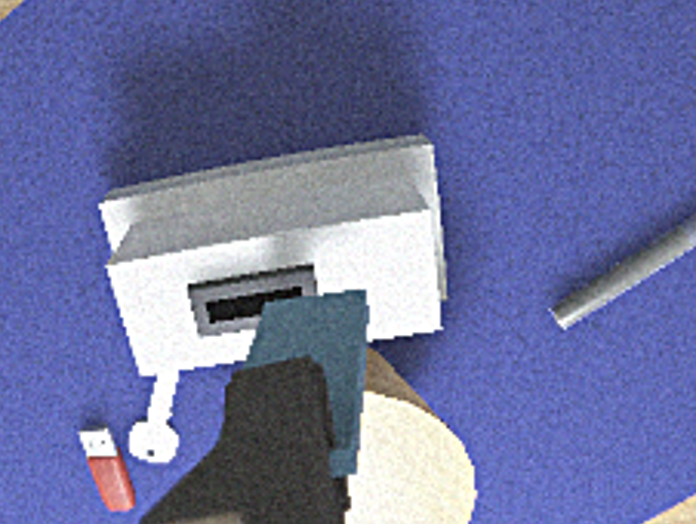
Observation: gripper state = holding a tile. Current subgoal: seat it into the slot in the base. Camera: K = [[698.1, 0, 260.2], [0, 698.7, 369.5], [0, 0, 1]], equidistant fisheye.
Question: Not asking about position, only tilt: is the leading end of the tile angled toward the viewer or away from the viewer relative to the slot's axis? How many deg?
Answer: 1° toward

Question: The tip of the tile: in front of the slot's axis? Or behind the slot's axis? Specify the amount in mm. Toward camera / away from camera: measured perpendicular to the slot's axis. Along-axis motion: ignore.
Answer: 3.9 mm in front

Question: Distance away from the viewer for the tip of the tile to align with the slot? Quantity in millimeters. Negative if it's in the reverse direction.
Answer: +3.9

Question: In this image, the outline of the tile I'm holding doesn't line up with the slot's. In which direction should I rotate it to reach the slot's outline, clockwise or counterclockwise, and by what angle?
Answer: Clockwise, 3°.

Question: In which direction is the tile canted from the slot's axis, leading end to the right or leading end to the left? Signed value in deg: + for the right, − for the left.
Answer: +8

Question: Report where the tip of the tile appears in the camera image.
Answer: [317, 305]

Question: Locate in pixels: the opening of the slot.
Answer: [254, 305]

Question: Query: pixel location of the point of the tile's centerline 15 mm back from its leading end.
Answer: [311, 335]

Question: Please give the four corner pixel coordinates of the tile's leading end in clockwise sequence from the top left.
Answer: [265, 302], [365, 286], [369, 309], [271, 323]

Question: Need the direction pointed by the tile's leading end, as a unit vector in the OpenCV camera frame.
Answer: [0.16, -0.53, 0.83]

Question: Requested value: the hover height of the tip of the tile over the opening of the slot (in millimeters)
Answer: 8.7

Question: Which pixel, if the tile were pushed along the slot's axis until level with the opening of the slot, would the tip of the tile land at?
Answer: [316, 291]

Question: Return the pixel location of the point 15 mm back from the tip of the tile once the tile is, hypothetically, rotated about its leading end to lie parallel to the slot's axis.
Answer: [320, 333]

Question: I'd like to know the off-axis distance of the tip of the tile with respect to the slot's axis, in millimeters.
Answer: 16.4
